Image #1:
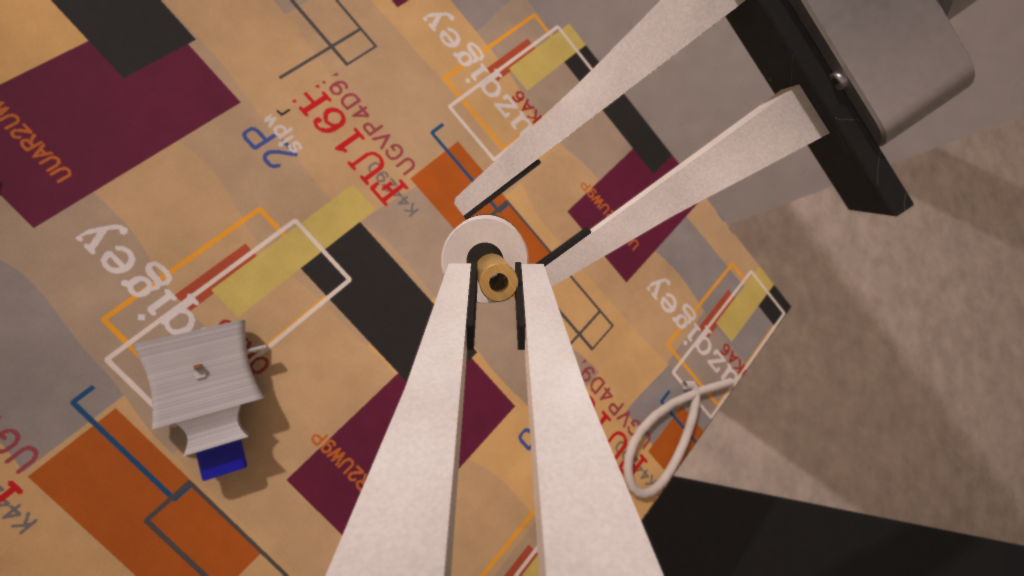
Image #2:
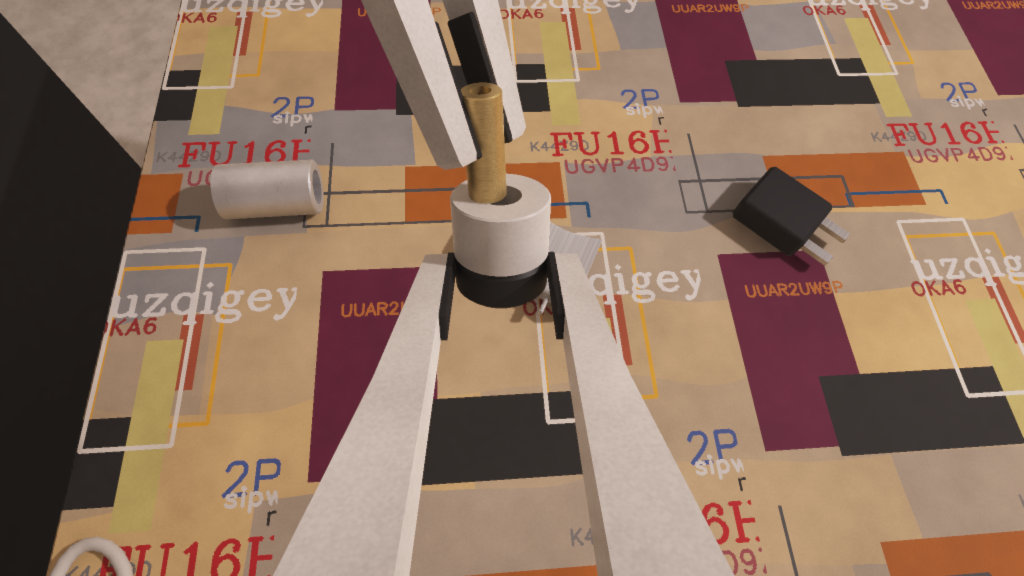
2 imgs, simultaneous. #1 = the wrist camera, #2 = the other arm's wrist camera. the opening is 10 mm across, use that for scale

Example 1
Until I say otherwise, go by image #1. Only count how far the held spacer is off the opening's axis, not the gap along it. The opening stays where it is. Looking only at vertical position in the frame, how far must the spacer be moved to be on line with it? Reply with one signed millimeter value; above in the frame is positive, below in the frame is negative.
+2.4 mm
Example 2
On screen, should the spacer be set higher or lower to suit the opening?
higher
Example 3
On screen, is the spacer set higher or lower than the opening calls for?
lower
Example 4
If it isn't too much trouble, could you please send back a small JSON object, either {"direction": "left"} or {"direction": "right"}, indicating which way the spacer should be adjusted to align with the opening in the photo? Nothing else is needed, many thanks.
{"direction": "left"}
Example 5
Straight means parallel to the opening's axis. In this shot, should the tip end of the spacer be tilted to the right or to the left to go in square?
It should be tilted to the right.
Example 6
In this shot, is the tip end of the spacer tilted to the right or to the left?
It's tilted to the left.
